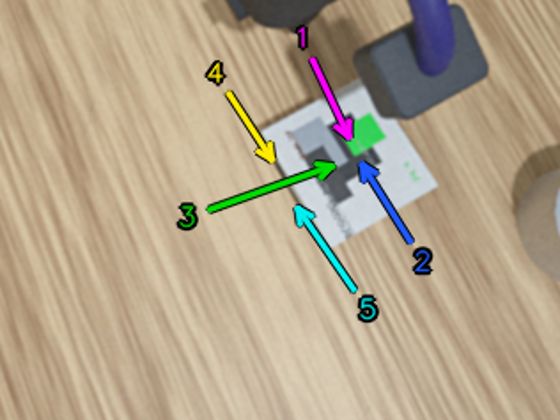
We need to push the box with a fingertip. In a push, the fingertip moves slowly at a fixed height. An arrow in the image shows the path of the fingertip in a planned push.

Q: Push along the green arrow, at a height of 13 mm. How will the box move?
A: It slides along with almost no turn.
